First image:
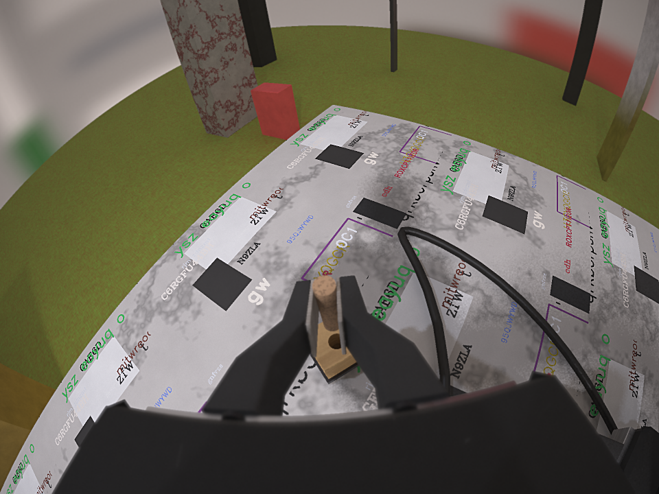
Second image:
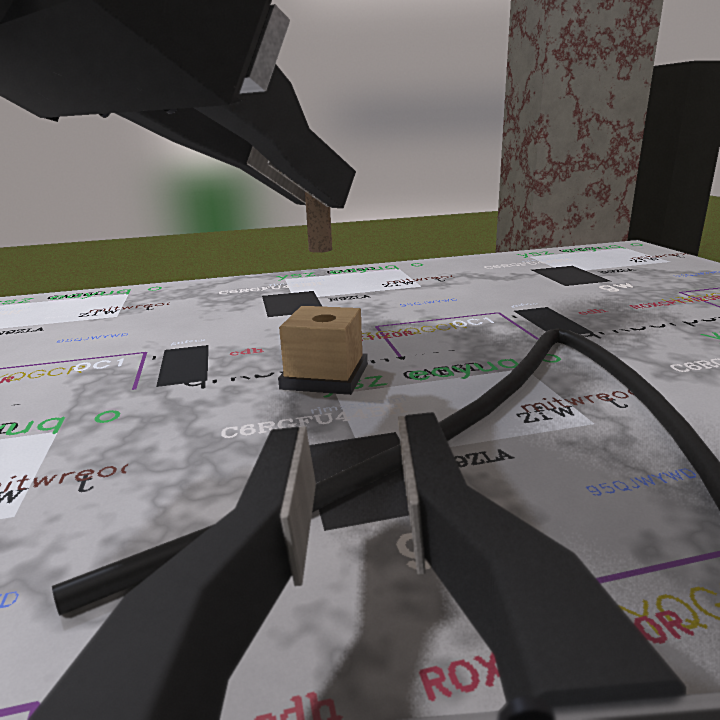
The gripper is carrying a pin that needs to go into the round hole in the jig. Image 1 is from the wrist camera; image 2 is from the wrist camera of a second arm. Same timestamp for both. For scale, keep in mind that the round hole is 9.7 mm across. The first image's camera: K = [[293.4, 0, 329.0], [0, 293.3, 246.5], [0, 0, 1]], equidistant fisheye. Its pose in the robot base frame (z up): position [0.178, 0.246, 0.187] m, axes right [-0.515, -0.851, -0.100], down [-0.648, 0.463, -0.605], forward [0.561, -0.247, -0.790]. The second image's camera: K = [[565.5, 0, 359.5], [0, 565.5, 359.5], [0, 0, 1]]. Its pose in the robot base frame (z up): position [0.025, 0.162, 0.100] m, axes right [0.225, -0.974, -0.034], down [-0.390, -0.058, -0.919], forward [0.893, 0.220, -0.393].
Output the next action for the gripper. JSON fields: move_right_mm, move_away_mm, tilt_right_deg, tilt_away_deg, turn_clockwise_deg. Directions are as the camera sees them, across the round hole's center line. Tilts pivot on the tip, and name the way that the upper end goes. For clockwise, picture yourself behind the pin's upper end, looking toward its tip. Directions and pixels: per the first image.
{"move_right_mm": -0.3, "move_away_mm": 0.0, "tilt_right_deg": 0, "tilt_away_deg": 0, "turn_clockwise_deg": 0}
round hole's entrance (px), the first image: (336, 341)
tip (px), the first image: (332, 322)
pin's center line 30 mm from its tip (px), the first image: (325, 293)
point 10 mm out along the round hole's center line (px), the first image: (335, 335)
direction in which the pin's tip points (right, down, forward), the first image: [0.10, 0.61, 0.79]
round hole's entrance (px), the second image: (324, 318)
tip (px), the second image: (320, 250)
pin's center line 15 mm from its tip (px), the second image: (318, 210)
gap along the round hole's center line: 27.7 mm
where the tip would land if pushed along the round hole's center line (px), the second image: (324, 318)
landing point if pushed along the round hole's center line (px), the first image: (337, 341)
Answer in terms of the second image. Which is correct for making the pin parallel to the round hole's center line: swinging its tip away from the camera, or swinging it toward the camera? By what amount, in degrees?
0°
